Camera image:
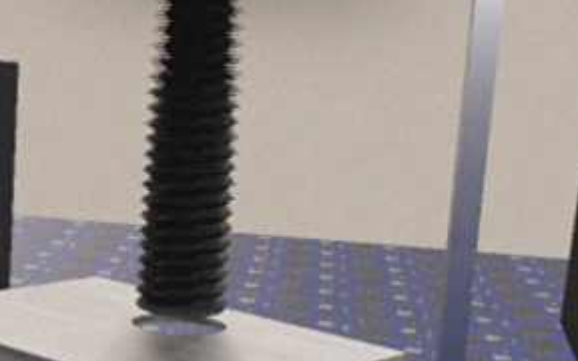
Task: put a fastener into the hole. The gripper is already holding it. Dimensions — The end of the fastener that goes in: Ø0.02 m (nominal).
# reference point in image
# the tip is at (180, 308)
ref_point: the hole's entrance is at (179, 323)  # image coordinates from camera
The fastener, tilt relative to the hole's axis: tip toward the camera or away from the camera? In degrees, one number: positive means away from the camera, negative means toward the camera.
0.0
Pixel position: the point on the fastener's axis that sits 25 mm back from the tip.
(187, 191)
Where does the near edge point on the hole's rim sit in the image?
(178, 335)
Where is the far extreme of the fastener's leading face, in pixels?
(180, 299)
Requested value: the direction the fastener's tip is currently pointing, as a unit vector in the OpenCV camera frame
[-0.07, 0.98, 0.20]
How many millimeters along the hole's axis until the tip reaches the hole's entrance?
3.5 mm
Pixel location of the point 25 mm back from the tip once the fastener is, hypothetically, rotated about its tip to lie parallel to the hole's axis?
(187, 191)
